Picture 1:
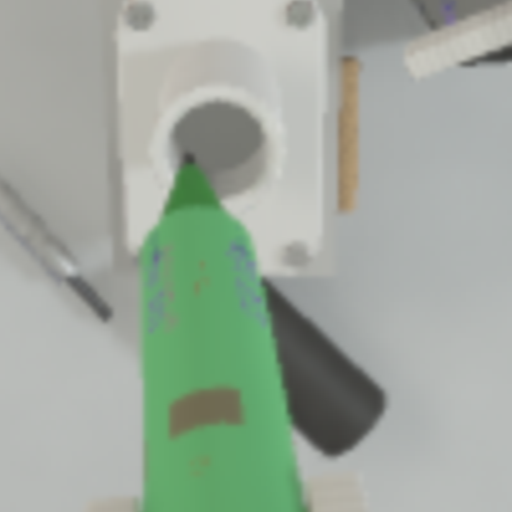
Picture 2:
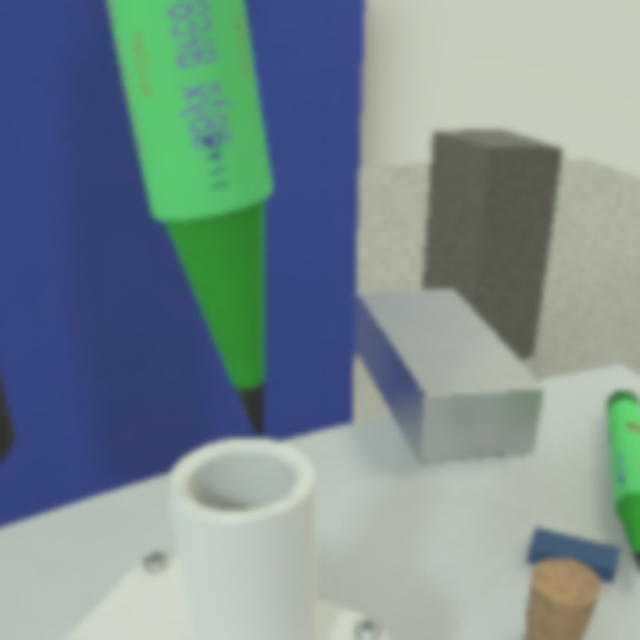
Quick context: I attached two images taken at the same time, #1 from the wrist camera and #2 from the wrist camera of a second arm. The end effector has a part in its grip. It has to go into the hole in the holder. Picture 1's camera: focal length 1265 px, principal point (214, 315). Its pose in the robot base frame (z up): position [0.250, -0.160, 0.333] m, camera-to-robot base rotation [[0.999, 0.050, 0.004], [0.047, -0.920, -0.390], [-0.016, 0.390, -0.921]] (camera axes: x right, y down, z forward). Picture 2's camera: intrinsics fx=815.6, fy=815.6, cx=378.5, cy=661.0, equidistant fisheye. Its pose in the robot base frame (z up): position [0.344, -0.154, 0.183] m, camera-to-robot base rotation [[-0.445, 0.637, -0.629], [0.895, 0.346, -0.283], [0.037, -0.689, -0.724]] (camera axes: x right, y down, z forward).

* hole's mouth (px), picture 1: (217, 152)
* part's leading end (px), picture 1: (187, 156)
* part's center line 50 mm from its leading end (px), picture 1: (200, 285)
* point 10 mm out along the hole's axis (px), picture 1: (216, 167)
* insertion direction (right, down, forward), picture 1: [0.02, -0.39, 0.92]
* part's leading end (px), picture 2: (259, 433)
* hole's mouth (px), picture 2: (241, 475)
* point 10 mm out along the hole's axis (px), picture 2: (237, 424)
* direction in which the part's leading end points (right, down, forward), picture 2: [0.09, 0.67, 0.74]
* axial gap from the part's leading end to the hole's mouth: 5.7 mm
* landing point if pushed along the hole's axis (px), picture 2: (261, 461)
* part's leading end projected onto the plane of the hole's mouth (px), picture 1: (188, 148)

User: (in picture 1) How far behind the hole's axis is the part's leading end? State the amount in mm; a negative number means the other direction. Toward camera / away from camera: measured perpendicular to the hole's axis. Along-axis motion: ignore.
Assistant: -0.3

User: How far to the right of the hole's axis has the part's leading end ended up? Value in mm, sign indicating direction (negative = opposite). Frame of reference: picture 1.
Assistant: -5.5

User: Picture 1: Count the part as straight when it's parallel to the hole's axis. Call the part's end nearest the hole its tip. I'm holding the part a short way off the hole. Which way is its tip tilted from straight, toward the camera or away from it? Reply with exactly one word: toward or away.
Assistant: toward

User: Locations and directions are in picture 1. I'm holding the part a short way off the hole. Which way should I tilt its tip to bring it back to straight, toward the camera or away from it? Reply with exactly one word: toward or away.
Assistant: away

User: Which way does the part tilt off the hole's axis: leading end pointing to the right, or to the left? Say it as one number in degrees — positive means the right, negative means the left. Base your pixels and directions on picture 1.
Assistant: -5

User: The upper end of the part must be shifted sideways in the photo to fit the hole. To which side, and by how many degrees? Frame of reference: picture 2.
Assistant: Right, 7°

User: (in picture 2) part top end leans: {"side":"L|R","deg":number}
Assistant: {"side":"L","deg":7}
